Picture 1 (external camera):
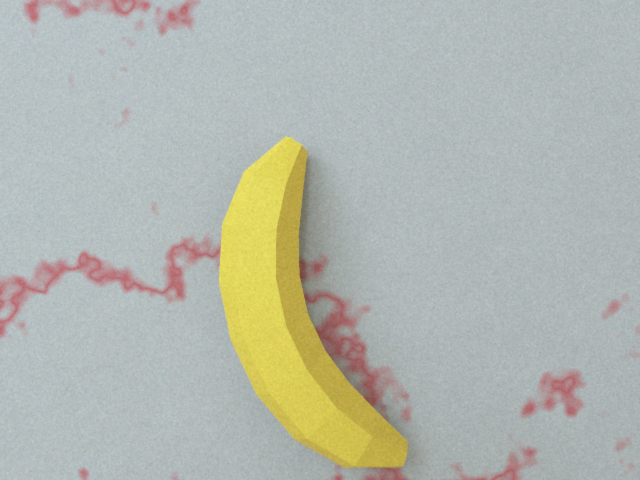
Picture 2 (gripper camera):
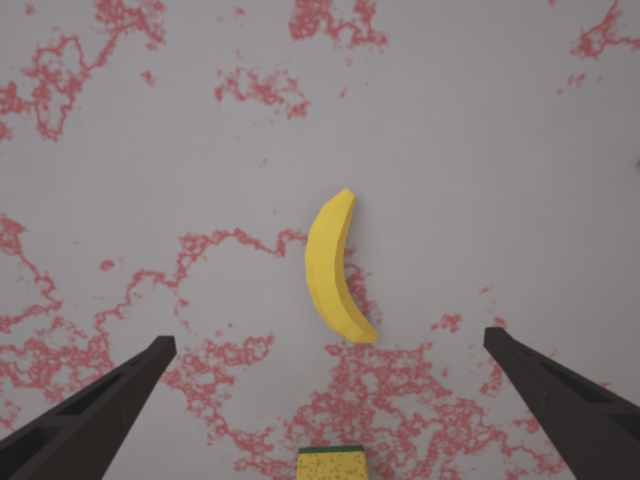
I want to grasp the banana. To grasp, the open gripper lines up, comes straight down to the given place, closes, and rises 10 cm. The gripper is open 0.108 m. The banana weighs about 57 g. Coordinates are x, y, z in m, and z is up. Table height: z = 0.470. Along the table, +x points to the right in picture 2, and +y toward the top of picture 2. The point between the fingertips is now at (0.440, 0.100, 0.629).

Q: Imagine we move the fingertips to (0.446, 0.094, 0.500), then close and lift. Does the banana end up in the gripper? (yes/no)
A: no

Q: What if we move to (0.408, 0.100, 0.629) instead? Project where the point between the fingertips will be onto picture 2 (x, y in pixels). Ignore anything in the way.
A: (236, 340)

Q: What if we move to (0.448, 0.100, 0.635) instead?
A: (352, 349)

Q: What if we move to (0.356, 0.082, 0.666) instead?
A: (10, 475)

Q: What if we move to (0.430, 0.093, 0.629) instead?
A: (300, 357)
